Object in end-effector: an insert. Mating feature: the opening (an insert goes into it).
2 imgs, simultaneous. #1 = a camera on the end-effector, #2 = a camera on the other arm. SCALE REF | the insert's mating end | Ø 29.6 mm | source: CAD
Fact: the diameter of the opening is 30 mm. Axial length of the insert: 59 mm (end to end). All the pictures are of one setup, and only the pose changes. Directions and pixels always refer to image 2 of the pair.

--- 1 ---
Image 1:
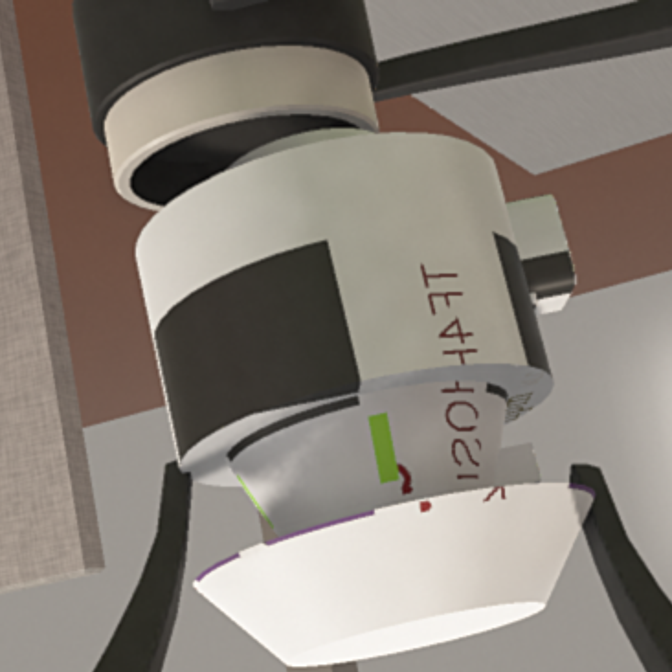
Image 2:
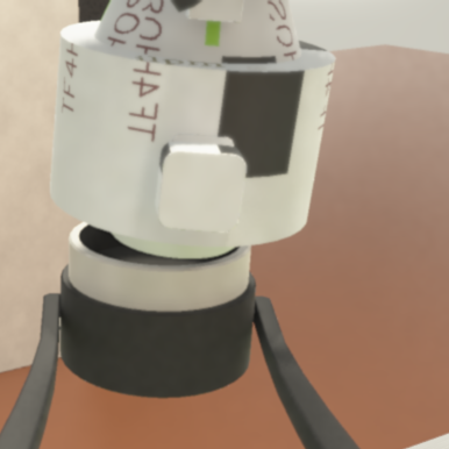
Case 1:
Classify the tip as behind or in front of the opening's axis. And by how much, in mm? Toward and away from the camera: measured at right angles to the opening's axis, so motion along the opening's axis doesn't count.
in front, 6 mm
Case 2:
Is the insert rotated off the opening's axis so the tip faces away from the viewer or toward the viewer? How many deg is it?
away, 1°
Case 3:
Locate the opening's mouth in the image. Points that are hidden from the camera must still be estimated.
(159, 237)
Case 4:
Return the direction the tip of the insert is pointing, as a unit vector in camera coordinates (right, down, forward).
[-0.07, 0.92, 0.39]

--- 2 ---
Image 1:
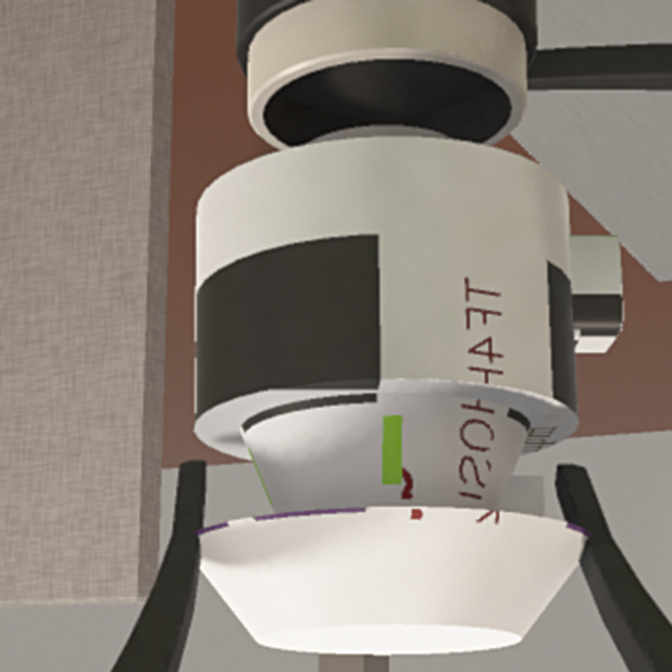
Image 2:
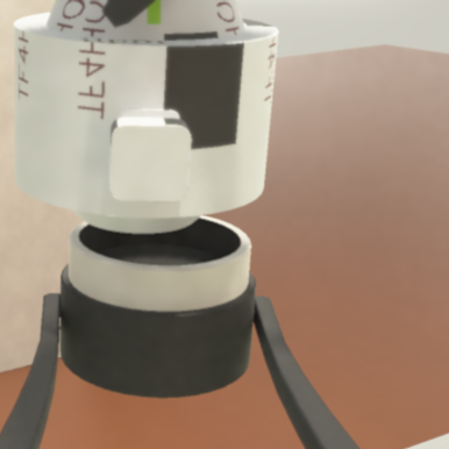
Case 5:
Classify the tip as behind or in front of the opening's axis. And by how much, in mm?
0 mm
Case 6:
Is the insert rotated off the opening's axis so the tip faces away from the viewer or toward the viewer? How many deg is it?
0°
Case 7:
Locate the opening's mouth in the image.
(159, 237)
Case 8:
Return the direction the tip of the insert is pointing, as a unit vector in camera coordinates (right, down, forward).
[-0.02, 0.93, 0.37]

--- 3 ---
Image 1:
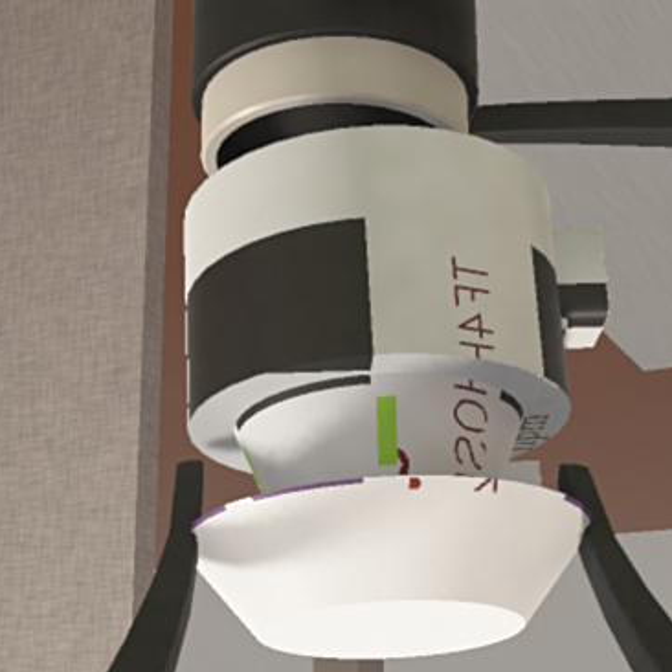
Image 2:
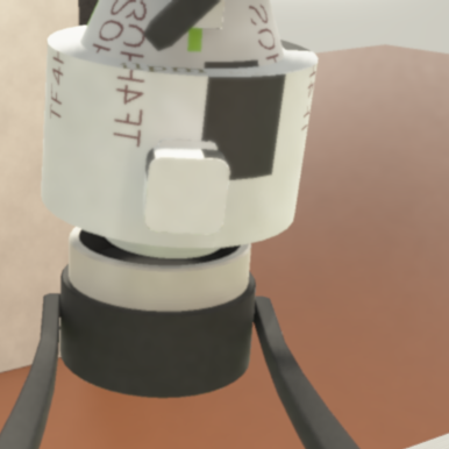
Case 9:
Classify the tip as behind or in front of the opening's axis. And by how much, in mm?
in front, 3 mm
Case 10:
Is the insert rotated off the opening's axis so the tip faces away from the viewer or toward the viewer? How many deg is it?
away, 2°
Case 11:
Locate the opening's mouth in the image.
(159, 237)
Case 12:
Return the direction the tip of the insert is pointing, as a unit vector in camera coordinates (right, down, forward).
[-0.05, 0.91, 0.41]

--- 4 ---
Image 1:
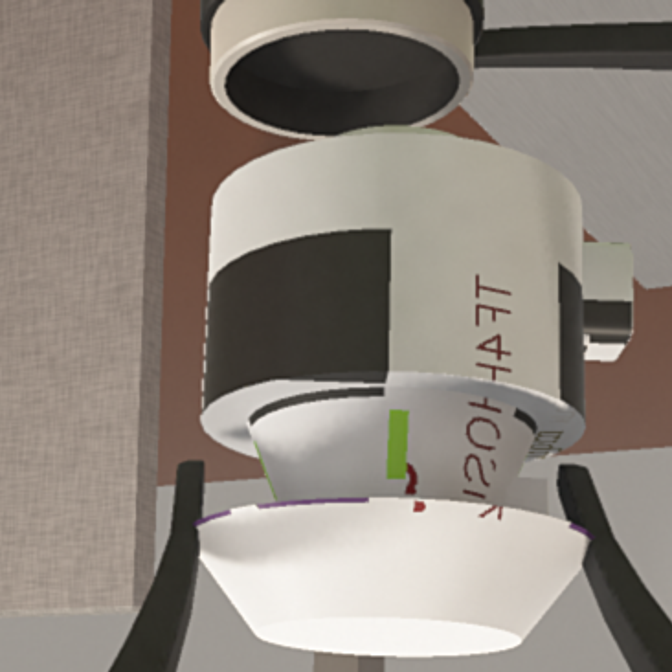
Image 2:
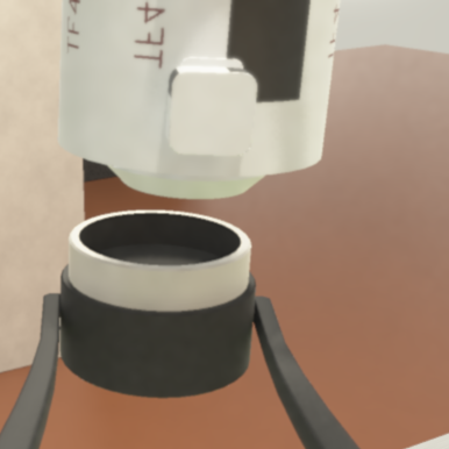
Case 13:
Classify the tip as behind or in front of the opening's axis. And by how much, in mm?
in front, 6 mm
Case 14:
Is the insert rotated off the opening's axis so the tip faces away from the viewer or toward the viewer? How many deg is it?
toward, 2°
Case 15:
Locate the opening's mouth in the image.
(159, 237)
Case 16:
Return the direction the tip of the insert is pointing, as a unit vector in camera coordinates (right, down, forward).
[-0.03, 0.94, 0.34]
